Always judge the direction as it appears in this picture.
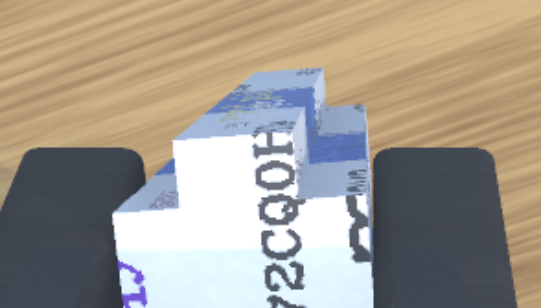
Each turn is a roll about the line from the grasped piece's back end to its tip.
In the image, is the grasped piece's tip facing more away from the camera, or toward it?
Away
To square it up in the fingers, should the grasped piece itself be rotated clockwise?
Yes
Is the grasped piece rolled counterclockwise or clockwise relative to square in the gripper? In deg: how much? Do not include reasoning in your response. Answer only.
Counterclockwise, 4°
